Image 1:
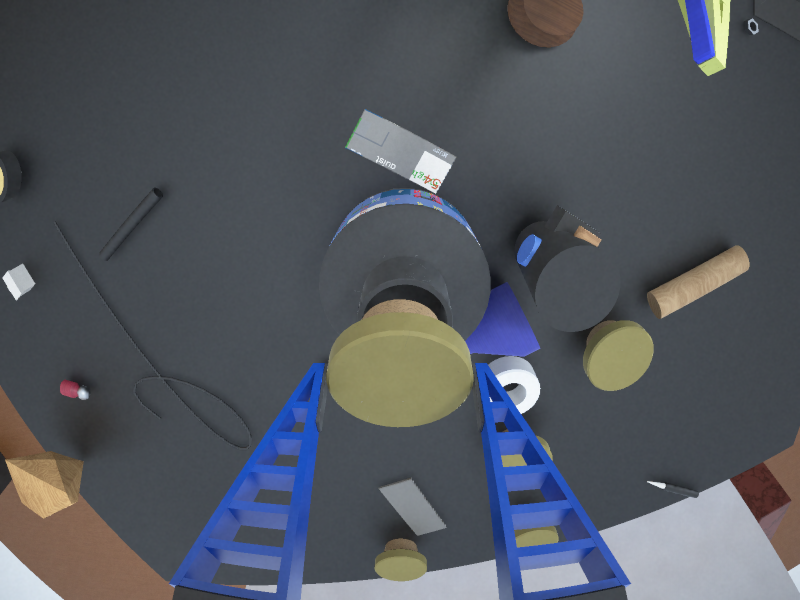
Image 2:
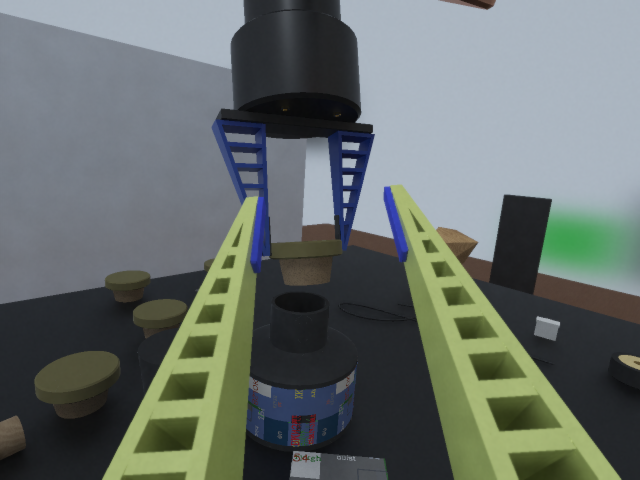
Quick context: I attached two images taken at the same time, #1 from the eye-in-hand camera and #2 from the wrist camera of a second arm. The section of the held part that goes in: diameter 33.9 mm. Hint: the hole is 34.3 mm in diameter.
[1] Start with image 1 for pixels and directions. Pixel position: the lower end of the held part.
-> [399, 330]
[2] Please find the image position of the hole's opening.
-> [404, 324]
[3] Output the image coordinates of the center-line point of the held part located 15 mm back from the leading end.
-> [399, 360]
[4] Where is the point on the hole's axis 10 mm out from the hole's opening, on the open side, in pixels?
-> [404, 336]
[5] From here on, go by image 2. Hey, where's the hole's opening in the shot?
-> [300, 301]
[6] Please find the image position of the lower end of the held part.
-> [307, 282]
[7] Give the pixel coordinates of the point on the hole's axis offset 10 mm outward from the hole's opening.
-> [301, 287]
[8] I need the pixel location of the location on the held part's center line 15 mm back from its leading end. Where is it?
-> [305, 259]
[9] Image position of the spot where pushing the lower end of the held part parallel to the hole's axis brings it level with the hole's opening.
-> [306, 304]
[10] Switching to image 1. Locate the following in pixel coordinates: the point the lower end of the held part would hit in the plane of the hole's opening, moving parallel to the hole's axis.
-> [400, 312]
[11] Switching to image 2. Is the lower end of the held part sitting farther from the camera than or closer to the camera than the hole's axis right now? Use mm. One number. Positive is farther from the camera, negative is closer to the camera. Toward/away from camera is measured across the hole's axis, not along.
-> -3.9
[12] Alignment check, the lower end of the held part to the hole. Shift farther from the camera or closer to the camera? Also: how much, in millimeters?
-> 3.9 mm farther
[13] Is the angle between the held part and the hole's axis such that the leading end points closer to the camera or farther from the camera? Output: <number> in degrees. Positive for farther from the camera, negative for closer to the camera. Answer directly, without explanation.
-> -12
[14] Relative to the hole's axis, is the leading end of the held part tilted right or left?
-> right
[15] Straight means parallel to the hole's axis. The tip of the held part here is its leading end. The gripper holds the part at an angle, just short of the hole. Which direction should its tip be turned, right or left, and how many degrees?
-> Left, 6 degrees
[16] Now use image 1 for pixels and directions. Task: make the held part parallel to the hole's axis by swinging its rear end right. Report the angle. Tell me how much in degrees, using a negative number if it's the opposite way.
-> -1
